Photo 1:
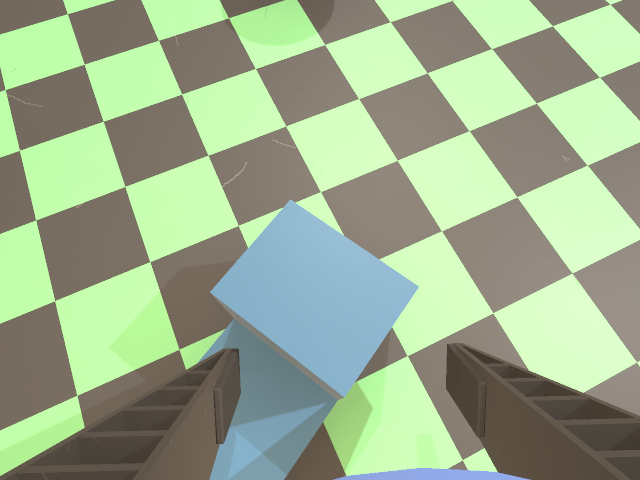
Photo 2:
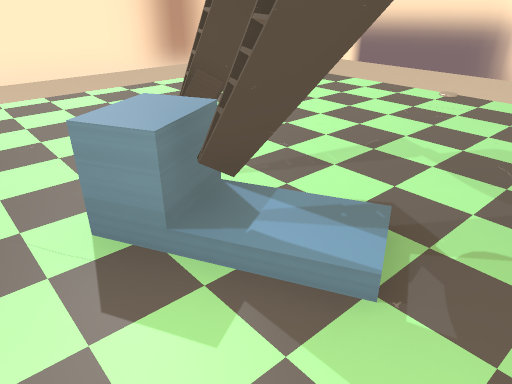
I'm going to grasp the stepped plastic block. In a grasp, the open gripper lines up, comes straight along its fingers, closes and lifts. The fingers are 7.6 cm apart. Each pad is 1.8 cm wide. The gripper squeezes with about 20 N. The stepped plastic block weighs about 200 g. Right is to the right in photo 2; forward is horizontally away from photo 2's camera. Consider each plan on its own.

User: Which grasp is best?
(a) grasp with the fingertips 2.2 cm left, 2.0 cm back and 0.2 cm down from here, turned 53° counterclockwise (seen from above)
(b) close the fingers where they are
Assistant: (a)

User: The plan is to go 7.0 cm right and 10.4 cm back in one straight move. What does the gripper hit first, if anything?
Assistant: The stepped plastic block

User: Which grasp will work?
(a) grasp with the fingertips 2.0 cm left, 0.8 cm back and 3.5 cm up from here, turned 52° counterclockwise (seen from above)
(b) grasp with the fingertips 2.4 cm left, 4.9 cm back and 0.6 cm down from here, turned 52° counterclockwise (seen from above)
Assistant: (b)

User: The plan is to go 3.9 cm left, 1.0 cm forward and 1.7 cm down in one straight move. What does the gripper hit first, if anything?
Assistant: The stepped plastic block

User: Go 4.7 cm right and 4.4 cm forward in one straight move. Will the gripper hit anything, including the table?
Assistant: No

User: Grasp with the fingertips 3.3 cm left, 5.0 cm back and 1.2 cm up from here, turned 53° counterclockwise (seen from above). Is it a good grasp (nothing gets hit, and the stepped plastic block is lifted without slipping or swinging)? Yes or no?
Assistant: Yes
